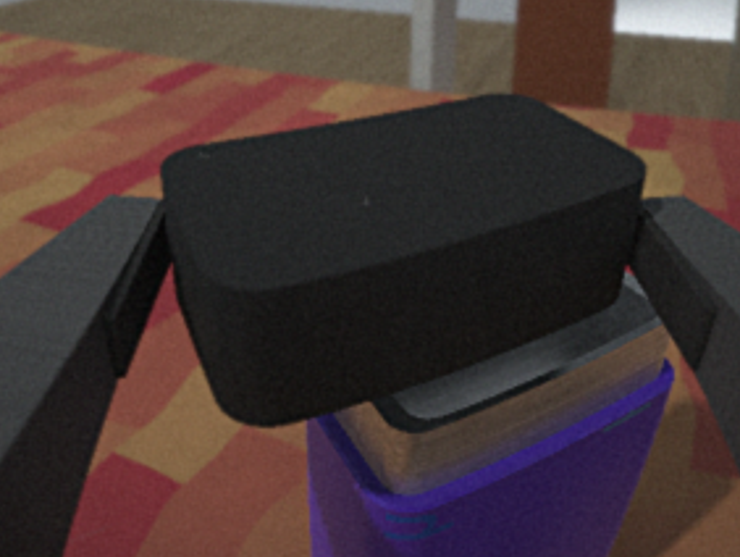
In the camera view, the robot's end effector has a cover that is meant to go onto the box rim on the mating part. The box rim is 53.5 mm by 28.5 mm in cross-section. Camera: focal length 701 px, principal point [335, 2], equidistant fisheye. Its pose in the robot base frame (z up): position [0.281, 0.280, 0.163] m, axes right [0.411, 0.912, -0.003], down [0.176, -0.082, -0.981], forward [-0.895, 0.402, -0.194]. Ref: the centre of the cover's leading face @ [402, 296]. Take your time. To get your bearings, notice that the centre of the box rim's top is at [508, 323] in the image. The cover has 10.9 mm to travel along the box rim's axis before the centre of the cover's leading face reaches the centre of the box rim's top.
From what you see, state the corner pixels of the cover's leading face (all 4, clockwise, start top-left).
[167, 275], [505, 196], [637, 295], [230, 441]

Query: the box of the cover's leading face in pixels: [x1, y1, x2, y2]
[167, 196, 637, 441]

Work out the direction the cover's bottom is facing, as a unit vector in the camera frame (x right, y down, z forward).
[0.00, 0.97, 0.25]

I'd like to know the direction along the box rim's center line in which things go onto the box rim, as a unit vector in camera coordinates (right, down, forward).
[0.00, 0.98, 0.19]

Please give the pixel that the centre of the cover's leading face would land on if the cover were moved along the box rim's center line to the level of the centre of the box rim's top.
[399, 356]

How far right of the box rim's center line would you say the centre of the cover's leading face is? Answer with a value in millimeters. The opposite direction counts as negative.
-16

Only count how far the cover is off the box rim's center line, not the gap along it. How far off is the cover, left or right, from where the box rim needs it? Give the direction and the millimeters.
16 mm left

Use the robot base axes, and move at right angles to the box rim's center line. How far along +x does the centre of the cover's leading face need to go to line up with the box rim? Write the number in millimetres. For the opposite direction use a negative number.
1

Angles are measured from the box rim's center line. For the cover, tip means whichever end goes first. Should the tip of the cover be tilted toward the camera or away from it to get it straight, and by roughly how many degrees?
Toward the camera, 3°

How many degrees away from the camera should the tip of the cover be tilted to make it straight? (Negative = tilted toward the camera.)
-3°

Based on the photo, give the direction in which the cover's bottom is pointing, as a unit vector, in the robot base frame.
[-0.06, 0.02, -1.00]

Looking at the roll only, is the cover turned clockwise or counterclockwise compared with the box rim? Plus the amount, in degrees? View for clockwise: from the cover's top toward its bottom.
1 degree clockwise

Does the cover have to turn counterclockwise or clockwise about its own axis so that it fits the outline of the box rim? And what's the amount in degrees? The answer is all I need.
1 degree counterclockwise

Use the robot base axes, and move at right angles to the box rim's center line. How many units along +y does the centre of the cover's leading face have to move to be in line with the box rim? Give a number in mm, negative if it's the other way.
19

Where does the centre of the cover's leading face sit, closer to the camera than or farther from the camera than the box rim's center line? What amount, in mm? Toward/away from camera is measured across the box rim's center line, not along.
10 mm closer

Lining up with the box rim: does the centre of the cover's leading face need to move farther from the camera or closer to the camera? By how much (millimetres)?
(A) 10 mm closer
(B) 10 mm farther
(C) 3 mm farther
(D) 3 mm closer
B

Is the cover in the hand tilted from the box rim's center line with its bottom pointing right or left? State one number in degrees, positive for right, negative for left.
-1

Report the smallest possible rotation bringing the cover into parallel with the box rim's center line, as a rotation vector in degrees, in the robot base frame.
[-1, -3, 0]

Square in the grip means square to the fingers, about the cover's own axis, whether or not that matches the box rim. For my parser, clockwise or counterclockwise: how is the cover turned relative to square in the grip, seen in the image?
counterclockwise

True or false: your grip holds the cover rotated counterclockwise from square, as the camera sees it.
True
